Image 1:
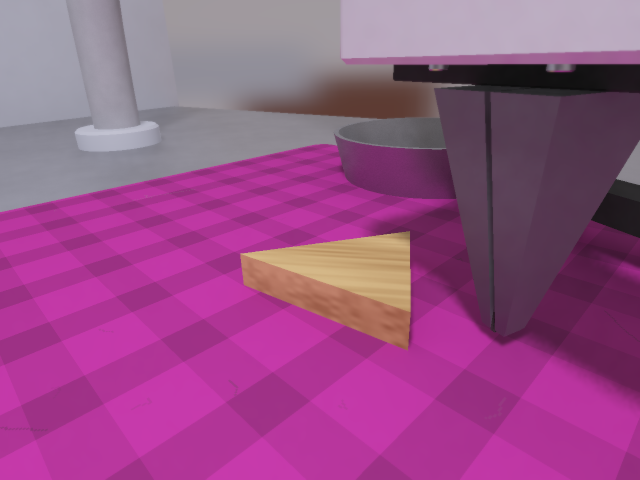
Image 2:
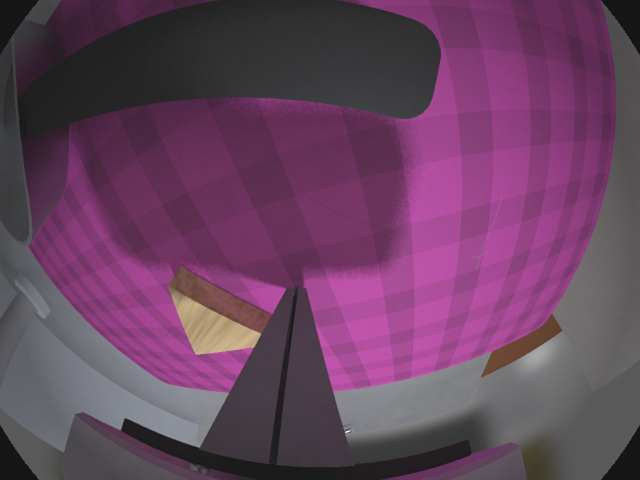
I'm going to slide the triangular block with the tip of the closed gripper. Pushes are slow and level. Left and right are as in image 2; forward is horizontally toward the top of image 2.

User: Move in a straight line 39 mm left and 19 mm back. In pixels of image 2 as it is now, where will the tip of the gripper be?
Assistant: (229, 313)

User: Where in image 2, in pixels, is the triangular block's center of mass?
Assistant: (216, 323)

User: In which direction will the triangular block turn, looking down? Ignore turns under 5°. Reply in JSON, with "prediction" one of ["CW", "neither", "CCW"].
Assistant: {"prediction": "neither"}

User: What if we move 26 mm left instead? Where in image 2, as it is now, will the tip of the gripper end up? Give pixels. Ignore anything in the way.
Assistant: (243, 291)

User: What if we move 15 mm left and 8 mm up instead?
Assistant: (263, 305)
